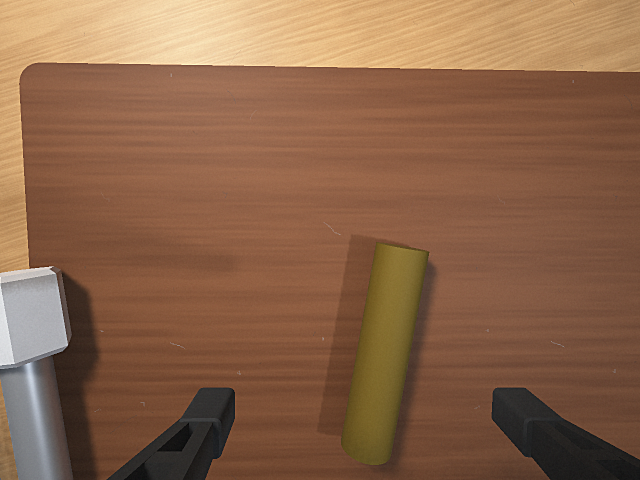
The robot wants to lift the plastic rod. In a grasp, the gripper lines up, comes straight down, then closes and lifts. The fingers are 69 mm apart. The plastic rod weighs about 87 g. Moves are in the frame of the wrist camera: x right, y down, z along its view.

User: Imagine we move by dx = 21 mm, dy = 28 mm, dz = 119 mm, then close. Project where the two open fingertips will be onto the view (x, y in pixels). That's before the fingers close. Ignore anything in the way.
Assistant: (317, 357) and (430, 357)

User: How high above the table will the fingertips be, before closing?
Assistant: 16 mm

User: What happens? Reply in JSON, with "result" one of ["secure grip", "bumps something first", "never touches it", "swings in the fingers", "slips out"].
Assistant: {"result": "secure grip"}

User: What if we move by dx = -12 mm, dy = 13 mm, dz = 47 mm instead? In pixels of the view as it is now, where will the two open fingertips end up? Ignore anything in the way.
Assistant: (233, 382) and (405, 382)

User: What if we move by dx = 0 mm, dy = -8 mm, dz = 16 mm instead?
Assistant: (246, 353) and (465, 353)

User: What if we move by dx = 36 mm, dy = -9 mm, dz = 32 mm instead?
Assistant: (357, 338) and (547, 339)

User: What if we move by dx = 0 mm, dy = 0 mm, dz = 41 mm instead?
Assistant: (261, 353) and (439, 354)
